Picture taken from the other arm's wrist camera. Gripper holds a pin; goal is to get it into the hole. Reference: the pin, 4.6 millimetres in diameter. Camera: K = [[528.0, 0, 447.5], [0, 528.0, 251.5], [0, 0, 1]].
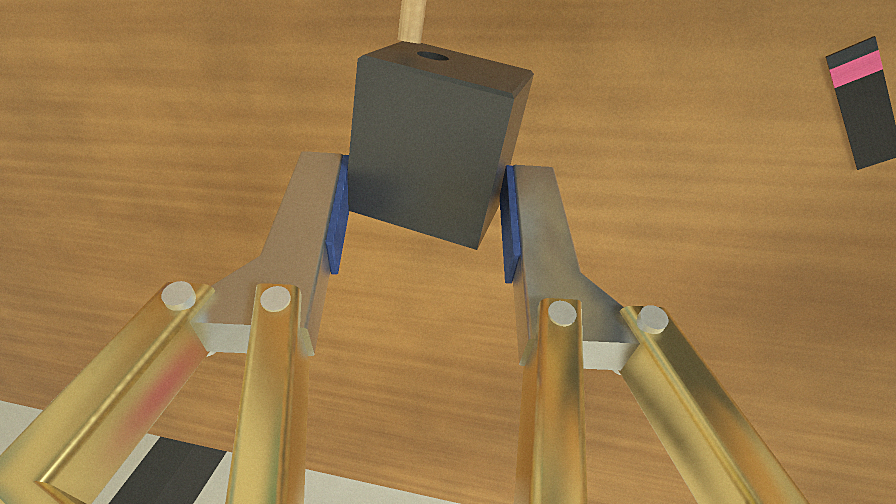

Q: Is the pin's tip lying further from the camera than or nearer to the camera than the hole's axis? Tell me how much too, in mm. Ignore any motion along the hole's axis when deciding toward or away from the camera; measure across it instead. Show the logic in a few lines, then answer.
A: Tip at (409, 41), hole at (432, 55)
Gap along the axis ≈ 2.0 mm
Pushed straight in, it lands at (407, 52)
Its miss has a component of 1.3 px nearer to the camera
Scale that way ≈ 1.06 px/mm
Offset = 1.3 / 1.06 = 1.2 mm
Final answer: 1.2 mm nearer
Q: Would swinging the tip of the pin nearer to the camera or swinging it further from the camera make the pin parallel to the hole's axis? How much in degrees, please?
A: 8° further
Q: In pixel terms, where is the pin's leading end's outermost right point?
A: (420, 43)
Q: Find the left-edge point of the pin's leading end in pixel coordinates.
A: (397, 39)
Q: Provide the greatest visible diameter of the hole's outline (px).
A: 32
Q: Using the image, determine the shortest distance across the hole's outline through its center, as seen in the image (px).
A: 7
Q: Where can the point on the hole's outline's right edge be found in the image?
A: (448, 58)
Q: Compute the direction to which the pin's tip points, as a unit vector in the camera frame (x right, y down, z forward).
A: [-0.15, 0.91, 0.39]
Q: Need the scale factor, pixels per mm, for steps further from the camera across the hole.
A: 1.1
